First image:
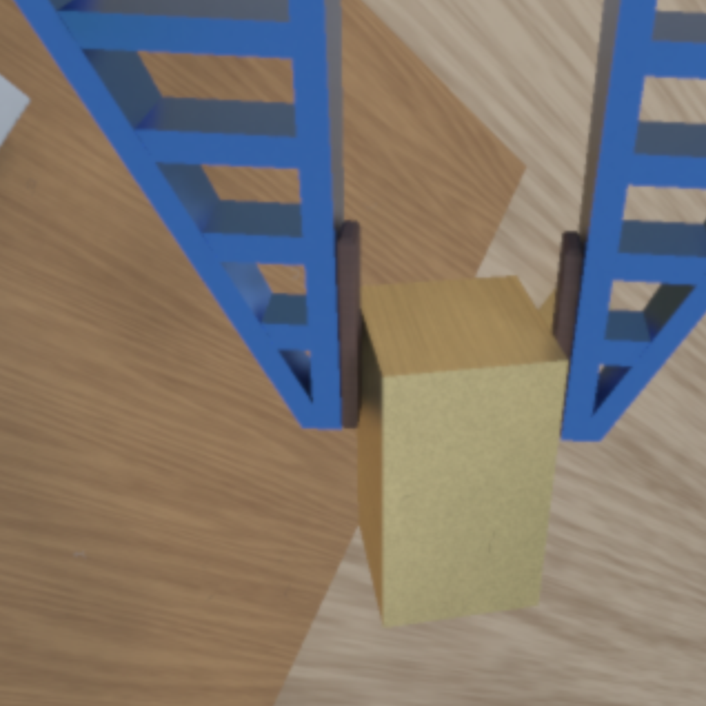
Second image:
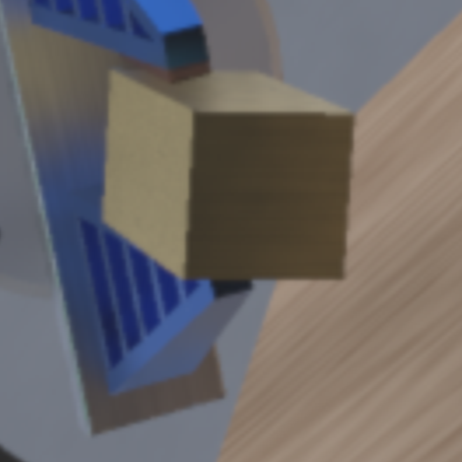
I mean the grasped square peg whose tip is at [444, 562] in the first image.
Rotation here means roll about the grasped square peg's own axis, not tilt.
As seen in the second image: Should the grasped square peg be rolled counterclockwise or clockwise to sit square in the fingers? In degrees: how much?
15° counterclockwise
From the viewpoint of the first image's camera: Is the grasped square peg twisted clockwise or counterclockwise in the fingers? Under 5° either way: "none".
counterclockwise
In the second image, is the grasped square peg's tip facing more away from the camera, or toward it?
toward
